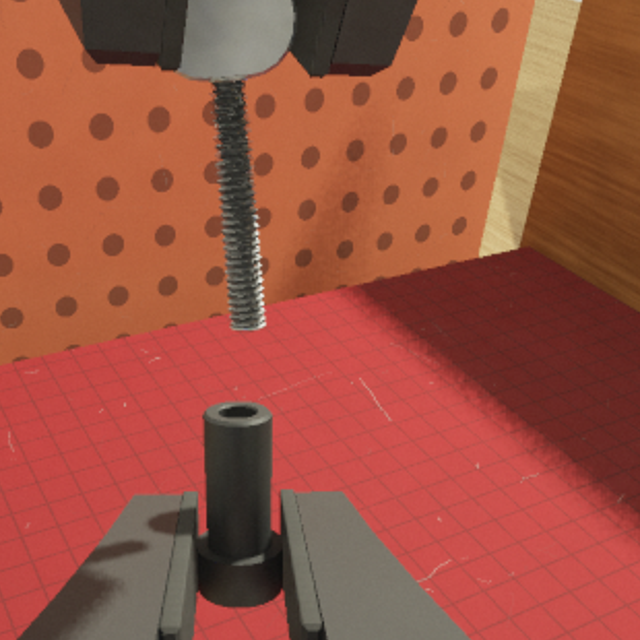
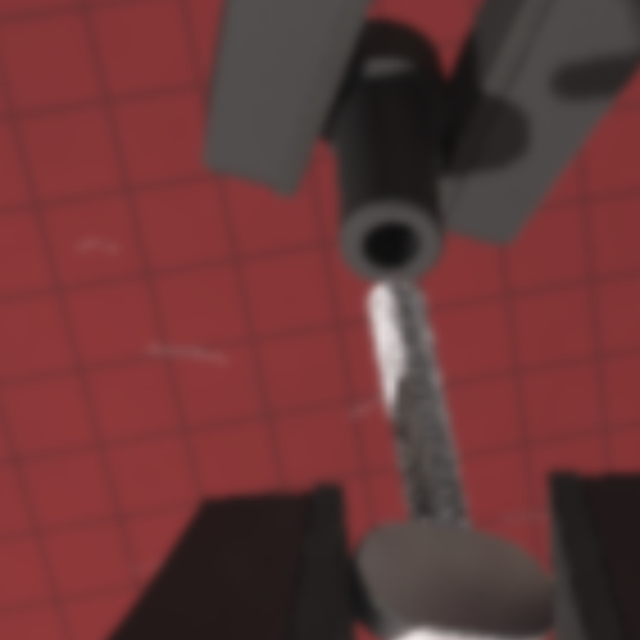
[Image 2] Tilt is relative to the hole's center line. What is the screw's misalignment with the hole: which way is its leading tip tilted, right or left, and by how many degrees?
Left, 4.2 degrees

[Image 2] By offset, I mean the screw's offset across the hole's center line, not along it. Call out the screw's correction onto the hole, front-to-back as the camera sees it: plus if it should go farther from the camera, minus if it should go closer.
+3.6 mm

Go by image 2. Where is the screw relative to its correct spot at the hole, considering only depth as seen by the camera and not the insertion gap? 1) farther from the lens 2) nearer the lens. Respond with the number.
2

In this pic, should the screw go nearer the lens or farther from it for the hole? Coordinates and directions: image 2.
Farther
